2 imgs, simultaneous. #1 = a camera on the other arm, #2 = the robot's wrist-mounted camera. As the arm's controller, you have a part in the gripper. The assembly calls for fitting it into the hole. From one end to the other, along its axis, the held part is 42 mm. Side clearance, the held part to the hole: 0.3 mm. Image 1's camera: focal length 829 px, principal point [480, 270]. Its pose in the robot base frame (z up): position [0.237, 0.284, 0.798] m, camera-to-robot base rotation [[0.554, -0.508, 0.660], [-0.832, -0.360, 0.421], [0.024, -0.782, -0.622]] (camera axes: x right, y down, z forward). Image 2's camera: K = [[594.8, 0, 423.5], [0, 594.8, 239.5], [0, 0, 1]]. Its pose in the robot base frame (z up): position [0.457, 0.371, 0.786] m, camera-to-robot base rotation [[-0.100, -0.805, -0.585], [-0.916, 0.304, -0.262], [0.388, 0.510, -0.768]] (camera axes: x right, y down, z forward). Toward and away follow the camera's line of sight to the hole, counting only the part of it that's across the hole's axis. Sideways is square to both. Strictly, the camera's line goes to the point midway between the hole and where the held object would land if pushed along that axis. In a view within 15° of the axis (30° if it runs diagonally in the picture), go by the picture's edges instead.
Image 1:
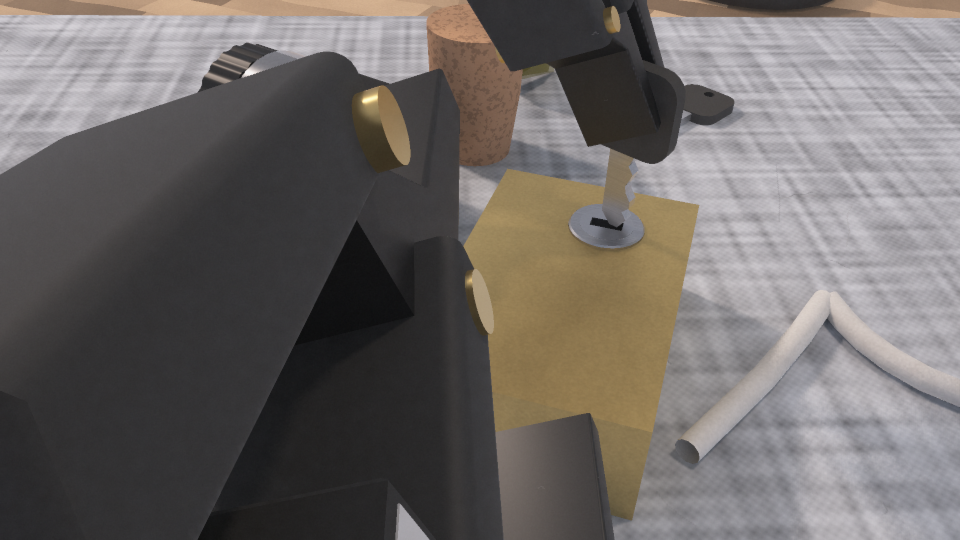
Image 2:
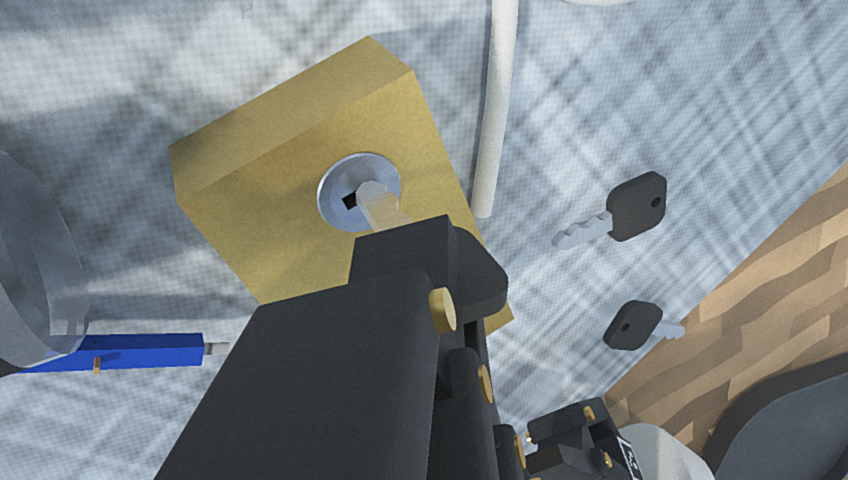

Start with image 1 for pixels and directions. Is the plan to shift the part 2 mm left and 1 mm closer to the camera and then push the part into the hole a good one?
Not yet. Swing the part's rear end 3° farther from the camera, pivoting on its leading end. Roll it 21° counterclockwise, as seen from its rear end. Then make that move, and guide it straight in.

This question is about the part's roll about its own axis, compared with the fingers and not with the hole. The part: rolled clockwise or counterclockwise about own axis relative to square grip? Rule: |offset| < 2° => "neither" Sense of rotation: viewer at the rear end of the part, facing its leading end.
clockwise
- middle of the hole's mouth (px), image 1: [606, 224]
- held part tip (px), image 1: [615, 222]
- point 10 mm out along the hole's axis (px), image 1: [611, 189]
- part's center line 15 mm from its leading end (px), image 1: [623, 171]
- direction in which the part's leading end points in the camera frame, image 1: [-0.01, 0.75, 0.66]
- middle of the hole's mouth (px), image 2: [360, 195]
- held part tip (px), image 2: [368, 187]
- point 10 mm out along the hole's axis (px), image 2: [376, 218]
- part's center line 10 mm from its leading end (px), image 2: [385, 211]
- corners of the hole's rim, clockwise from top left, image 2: [340, 198], [374, 179], [380, 191], [348, 210]
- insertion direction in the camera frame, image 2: [-0.39, -0.51, 0.77]
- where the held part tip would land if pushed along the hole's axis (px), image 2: [367, 186]
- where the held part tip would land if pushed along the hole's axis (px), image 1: [615, 223]
